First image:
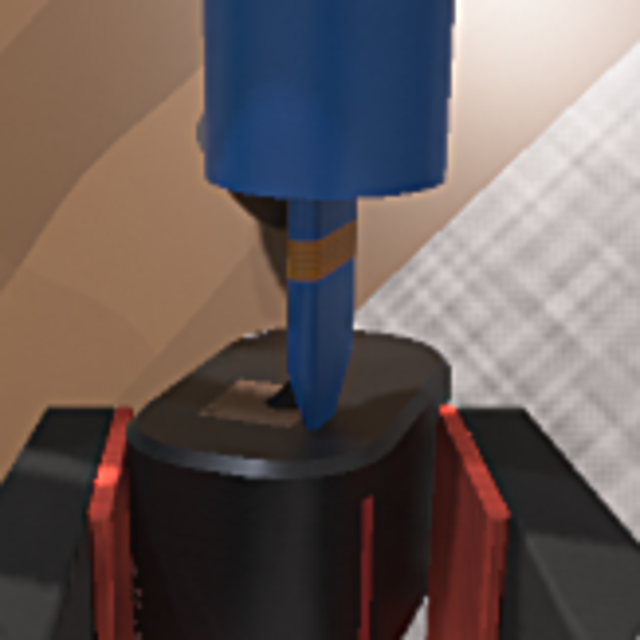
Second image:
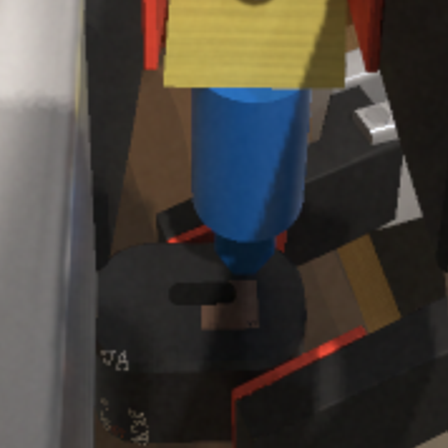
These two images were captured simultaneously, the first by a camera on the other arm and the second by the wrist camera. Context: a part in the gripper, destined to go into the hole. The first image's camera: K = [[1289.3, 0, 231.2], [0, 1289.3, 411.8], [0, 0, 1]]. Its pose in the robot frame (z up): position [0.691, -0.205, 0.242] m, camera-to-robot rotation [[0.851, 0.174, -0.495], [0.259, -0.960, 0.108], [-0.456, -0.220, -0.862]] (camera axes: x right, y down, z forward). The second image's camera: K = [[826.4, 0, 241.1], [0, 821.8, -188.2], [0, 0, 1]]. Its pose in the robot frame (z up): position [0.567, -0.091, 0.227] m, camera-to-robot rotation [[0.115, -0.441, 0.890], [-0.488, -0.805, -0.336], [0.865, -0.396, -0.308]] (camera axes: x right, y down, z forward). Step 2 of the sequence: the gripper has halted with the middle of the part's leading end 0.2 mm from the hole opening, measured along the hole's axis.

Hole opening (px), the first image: [304, 388]
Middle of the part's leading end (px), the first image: [319, 420]
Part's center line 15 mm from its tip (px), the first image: [324, 216]
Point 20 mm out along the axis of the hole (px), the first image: [306, 129]
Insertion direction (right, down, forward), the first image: [0.01, 0.94, 0.35]
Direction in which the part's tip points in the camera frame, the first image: [0.00, 0.93, 0.35]
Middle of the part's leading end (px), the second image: [244, 270]
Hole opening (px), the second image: [202, 293]
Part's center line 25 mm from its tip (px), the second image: [249, 157]
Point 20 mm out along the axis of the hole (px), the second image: [203, 204]
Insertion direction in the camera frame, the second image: [-0.03, 0.89, 0.45]
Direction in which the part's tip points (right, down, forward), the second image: [-0.03, 0.90, 0.44]
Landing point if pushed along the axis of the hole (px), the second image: [244, 271]
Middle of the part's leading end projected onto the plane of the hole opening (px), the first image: [319, 421]
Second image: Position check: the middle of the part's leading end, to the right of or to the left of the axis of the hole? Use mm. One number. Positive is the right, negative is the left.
6.4
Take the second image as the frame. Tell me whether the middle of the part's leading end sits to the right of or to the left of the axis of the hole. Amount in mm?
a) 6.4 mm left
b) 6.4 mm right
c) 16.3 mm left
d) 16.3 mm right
b
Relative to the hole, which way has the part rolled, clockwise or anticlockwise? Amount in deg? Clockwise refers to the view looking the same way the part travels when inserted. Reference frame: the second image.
2° clockwise
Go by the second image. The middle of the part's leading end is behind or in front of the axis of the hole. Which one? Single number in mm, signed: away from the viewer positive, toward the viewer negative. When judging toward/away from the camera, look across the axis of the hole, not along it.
3.8
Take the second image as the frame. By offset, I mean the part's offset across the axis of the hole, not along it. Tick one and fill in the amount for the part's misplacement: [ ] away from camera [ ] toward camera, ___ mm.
Away from camera, 3.8 mm
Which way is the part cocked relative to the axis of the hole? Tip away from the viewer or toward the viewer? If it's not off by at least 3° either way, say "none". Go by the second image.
none
